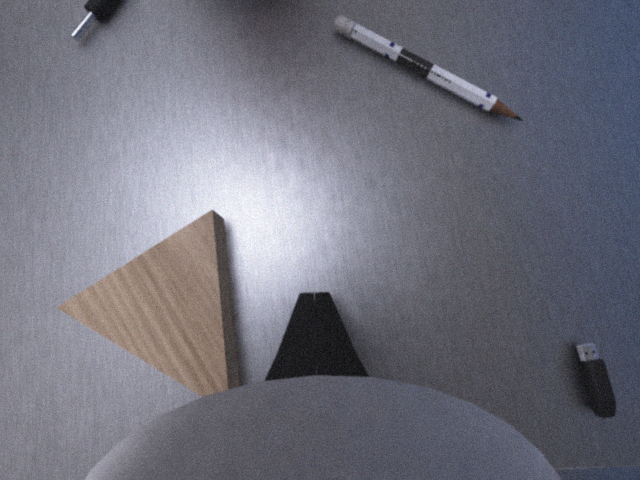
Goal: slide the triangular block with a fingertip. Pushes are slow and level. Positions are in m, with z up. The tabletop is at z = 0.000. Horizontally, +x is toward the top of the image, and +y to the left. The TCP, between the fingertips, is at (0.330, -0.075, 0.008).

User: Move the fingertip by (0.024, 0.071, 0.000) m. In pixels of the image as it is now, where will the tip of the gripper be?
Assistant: (166, 245)

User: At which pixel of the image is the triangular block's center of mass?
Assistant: (175, 305)

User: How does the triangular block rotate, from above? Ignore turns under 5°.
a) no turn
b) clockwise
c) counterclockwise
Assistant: c

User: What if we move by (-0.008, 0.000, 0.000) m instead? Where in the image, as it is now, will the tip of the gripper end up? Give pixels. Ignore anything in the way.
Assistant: (314, 313)
